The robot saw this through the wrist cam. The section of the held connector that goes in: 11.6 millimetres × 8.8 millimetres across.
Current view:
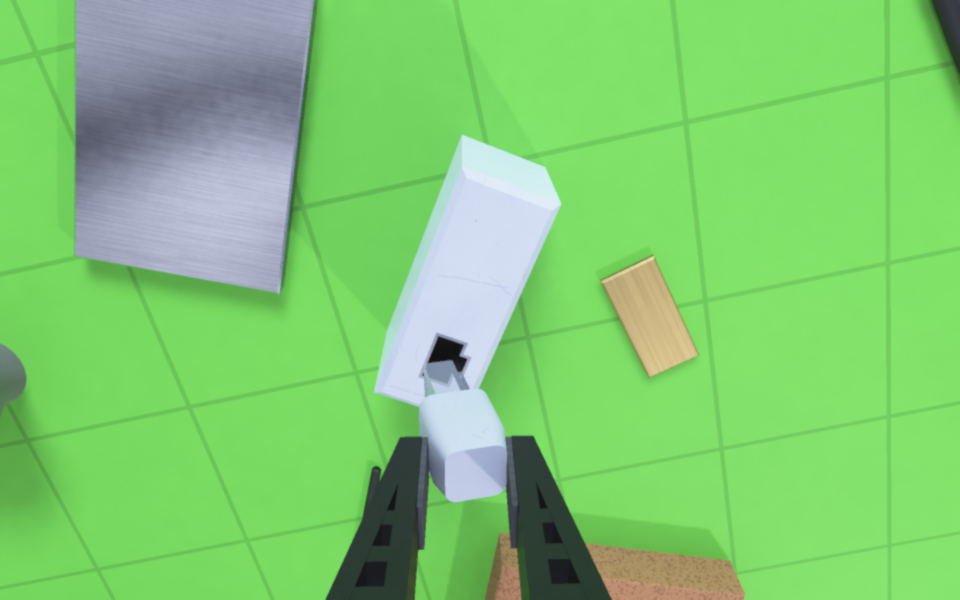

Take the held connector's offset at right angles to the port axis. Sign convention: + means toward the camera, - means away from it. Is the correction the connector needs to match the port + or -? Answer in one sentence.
The correction is -.
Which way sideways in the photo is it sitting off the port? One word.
left
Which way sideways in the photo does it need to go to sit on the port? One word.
right
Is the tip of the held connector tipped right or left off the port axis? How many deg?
Left, 14°
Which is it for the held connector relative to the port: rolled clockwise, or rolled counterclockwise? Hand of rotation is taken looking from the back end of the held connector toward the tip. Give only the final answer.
Counterclockwise
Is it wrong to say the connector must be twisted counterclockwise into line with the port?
Yes
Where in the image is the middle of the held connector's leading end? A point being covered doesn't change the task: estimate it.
(438, 383)
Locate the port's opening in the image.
(442, 360)
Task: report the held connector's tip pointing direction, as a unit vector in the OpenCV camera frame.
[-0.26, -0.41, 0.87]
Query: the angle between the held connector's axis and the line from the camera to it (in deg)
33°
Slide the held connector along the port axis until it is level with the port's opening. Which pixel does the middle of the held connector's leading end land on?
(439, 353)
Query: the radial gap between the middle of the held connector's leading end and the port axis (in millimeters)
2.1 mm
